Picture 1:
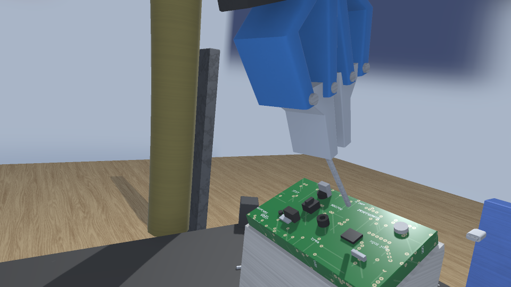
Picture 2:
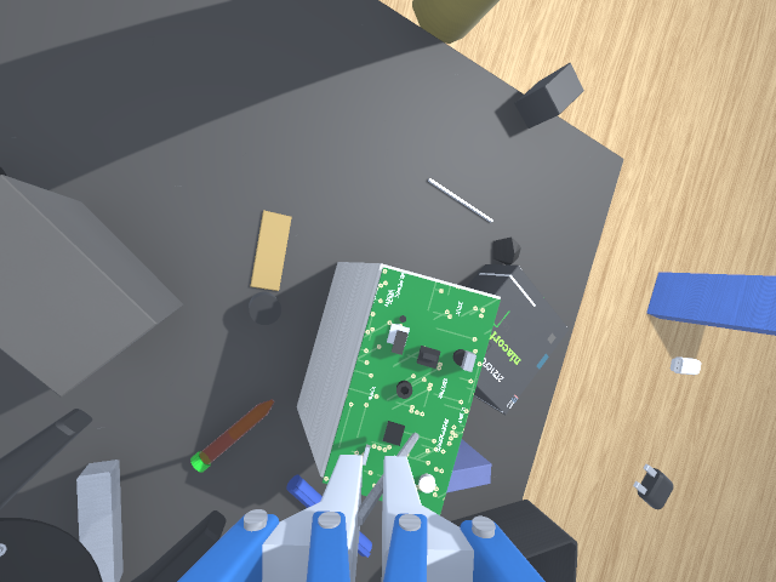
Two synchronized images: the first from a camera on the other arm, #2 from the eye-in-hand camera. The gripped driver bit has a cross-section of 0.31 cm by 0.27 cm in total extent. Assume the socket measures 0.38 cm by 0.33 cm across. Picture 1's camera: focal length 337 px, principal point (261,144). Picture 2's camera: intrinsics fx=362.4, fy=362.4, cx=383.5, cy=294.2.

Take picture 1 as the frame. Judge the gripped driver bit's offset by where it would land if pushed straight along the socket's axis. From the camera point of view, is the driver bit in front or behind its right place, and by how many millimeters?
In front, 5.2 mm
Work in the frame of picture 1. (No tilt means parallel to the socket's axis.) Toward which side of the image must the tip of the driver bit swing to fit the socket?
Left
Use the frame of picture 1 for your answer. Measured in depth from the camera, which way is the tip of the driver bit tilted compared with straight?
Away from the camera
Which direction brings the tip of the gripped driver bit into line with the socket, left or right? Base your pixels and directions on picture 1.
Left
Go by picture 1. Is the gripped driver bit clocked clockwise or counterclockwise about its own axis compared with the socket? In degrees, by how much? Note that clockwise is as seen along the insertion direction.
Unclear from this view: probably between 3.0° clockwise and 38.0° counterclockwise. A closer look or another angle would help.
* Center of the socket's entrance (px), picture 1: (322,217)
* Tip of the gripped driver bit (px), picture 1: (348,205)
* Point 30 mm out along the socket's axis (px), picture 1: (313,174)
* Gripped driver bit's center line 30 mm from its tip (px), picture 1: (332,168)
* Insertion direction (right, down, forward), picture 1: [0.24, 0.89, 0.39]
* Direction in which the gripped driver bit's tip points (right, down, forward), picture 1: [0.42, 0.74, 0.52]
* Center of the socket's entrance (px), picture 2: (404,390)
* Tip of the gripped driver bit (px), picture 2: (415,436)
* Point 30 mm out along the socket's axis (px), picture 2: (405,411)
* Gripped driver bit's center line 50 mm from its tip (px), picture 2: (377,490)
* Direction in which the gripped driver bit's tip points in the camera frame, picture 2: [0.30, 0.06, 0.95]
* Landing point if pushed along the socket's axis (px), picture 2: (414,427)
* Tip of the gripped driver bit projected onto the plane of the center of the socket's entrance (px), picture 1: (351,218)
